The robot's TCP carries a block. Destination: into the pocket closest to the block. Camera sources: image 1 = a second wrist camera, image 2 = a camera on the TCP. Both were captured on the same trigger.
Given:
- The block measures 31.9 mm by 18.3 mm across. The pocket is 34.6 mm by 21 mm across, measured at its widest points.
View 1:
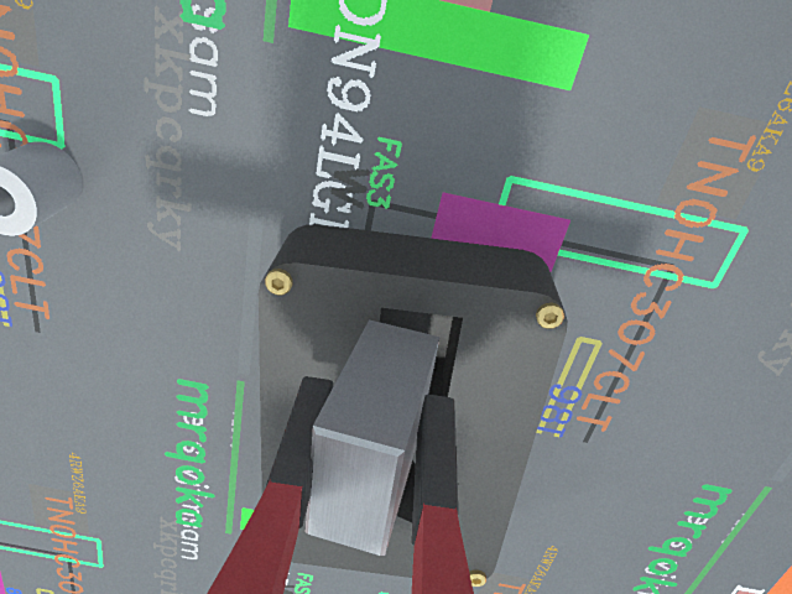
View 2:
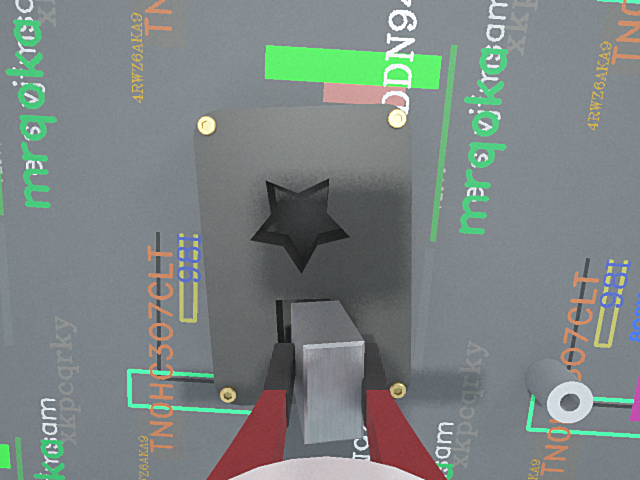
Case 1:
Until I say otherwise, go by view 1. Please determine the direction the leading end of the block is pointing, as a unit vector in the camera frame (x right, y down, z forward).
[0.23, -0.47, 0.85]

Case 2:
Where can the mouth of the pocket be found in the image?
(413, 367)

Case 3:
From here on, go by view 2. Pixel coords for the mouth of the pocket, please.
(304, 341)

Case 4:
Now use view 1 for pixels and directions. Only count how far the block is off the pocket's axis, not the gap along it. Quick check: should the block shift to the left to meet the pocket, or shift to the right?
It should shift to the right.

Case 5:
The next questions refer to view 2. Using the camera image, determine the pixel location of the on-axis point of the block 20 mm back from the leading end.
(323, 363)

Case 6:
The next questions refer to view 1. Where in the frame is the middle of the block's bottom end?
(396, 375)

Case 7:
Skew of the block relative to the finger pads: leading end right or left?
Right

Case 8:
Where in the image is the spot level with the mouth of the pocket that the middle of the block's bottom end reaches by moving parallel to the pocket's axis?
(397, 369)

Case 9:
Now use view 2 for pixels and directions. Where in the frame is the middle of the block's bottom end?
(314, 340)

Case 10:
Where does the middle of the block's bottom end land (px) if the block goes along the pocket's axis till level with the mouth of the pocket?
(315, 337)

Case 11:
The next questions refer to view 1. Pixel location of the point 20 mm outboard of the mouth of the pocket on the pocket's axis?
(410, 417)

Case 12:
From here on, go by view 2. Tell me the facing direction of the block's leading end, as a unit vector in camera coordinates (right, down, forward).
[-0.15, -0.17, 0.97]

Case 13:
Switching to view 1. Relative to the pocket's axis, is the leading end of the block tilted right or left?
Right

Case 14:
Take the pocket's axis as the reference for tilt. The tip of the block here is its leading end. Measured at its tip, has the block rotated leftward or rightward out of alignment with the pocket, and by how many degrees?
Rightward, 9°

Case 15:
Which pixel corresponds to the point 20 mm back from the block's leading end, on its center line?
(377, 426)

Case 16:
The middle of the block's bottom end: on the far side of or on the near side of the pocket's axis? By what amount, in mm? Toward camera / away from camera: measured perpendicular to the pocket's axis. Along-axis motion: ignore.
1.2 mm to the far side

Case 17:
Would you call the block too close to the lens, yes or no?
No

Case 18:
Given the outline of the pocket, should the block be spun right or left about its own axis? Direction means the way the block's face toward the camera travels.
Left

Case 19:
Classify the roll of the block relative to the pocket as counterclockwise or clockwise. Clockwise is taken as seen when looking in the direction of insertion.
Clockwise

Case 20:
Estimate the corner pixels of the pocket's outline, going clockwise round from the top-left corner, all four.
(380, 307), (463, 317), (443, 421), (369, 411)

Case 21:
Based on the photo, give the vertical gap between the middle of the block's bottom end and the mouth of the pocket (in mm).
2.8

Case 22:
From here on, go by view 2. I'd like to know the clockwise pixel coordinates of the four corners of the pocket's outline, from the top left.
(275, 300), (329, 298), (332, 381), (280, 382)

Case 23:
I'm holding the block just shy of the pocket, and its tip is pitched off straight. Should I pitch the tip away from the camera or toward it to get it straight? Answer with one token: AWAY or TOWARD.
TOWARD

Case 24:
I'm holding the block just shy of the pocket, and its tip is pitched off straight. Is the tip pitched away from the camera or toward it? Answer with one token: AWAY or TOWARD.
AWAY
